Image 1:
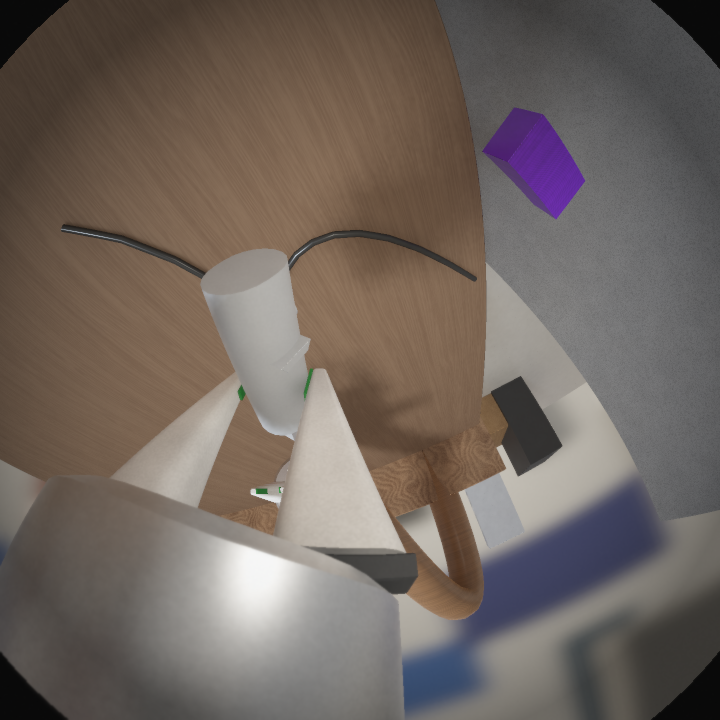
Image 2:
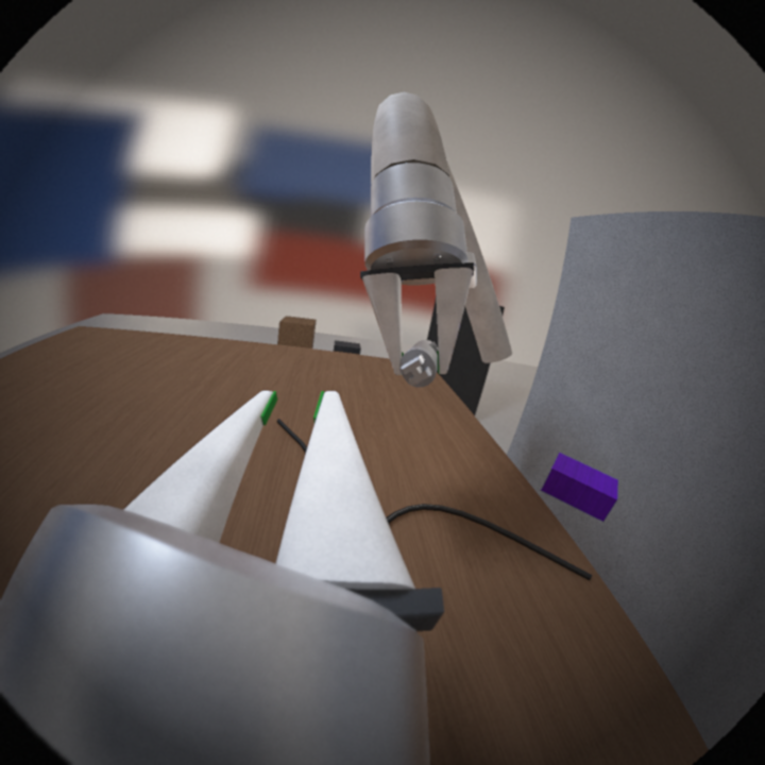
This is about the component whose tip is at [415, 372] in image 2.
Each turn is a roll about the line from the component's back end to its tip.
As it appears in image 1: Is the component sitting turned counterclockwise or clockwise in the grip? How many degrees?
28 degrees clockwise
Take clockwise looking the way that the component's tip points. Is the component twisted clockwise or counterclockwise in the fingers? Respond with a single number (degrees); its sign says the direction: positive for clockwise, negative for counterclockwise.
28
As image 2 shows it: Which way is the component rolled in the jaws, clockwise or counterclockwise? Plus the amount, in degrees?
28 degrees counterclockwise
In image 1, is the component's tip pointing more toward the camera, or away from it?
Away
